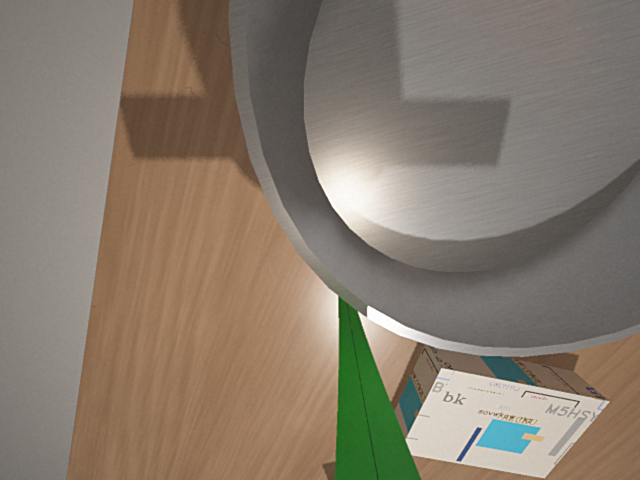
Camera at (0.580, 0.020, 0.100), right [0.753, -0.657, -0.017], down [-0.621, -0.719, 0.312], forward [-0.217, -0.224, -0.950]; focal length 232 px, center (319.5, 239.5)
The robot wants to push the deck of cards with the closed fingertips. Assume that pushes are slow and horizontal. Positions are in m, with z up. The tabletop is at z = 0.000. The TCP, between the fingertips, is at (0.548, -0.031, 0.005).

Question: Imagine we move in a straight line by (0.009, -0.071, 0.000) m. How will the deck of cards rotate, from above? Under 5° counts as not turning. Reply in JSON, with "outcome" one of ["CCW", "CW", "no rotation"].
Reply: {"outcome": "no rotation"}

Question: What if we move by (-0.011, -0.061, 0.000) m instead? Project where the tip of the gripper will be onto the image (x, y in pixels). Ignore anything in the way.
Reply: (401, 384)
